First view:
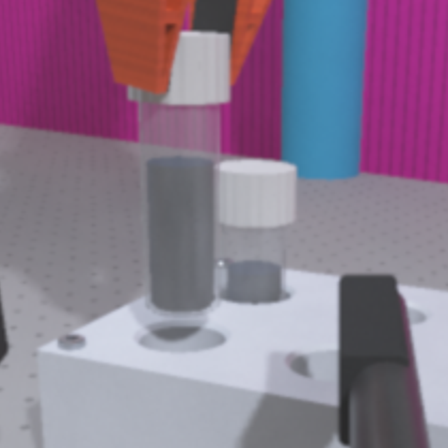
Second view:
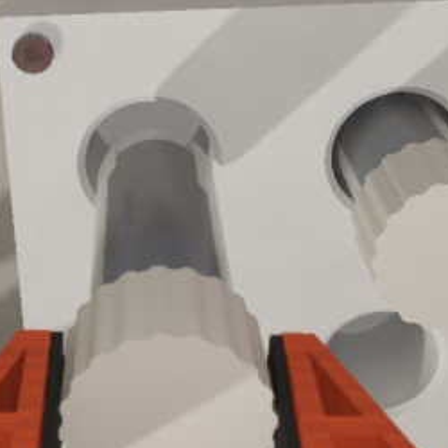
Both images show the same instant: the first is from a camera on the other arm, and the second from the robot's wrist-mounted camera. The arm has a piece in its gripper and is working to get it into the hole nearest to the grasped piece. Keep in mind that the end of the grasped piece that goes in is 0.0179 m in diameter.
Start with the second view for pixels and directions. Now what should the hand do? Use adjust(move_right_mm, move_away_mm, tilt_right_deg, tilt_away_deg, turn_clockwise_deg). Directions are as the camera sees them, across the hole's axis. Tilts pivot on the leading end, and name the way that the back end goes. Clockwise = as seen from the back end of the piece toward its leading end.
adjust(-0.9, 0.2, 0, 0, 0)
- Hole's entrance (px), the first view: [182, 335]
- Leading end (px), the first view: [183, 306]
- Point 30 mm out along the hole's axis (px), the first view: [180, 213]
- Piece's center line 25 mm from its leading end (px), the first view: [181, 204]
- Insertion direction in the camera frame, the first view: [-0.03, 0.95, 0.30]
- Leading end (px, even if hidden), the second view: [155, 181]
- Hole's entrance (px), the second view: [149, 165]
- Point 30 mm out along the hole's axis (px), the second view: [152, 250]
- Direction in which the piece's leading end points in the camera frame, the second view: [0.00, -0.45, 0.89]
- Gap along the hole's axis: 7.0 mm
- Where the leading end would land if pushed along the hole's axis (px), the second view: [154, 163]
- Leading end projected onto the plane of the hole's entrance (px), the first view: [183, 334]
